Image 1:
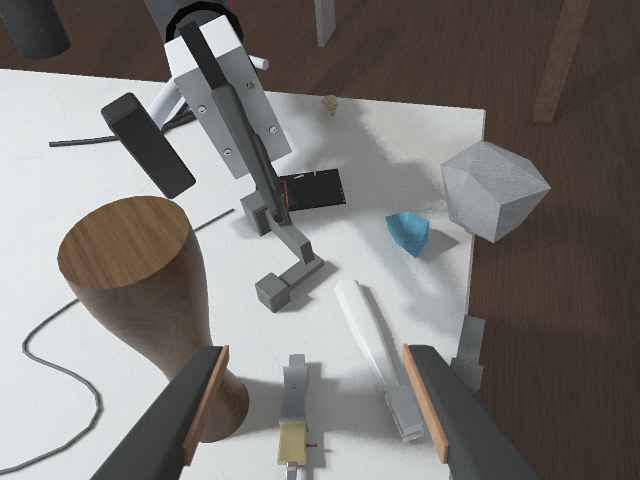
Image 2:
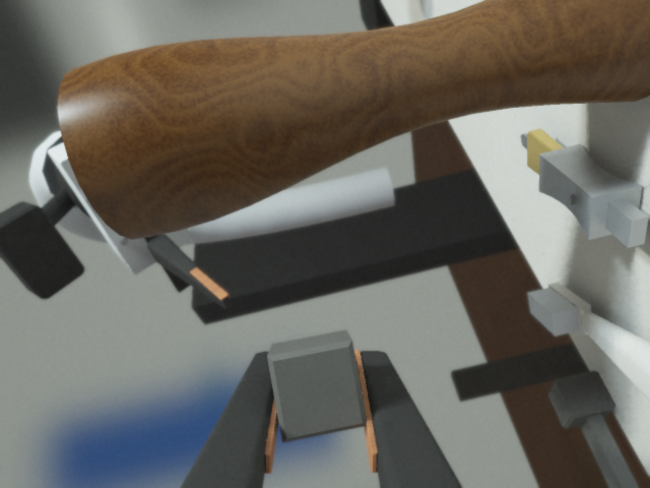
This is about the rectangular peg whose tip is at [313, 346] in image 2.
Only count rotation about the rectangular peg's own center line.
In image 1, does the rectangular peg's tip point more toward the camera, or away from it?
toward

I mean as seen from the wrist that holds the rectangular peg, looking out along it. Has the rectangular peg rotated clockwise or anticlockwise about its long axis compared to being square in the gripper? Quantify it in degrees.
anticlockwise, 10.2 degrees
